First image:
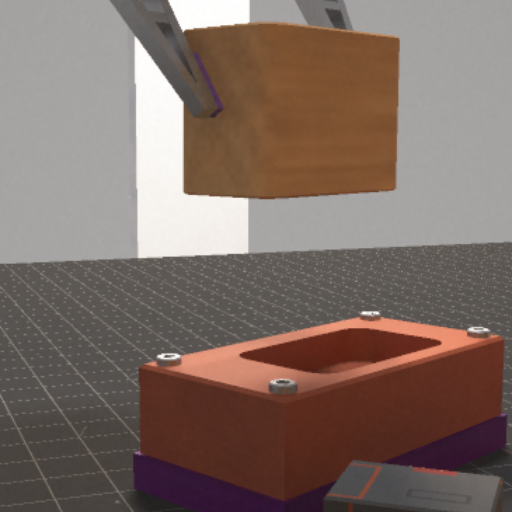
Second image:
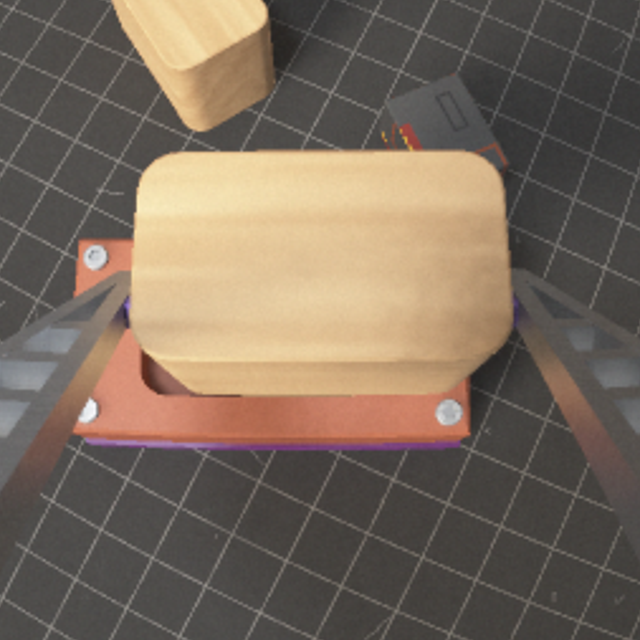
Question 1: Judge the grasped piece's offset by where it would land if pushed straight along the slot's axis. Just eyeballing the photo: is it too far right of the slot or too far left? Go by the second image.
It's too far right.

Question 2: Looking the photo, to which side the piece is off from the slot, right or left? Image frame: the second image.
Right

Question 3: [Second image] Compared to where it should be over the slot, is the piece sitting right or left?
right

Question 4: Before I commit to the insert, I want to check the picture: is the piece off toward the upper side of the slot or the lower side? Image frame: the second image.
It's off toward the lower side in the picture.

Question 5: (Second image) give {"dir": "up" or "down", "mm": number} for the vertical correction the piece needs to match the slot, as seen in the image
{"dir": "up", "mm": 5}

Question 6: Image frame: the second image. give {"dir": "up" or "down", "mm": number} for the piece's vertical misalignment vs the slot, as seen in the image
{"dir": "down", "mm": 5}
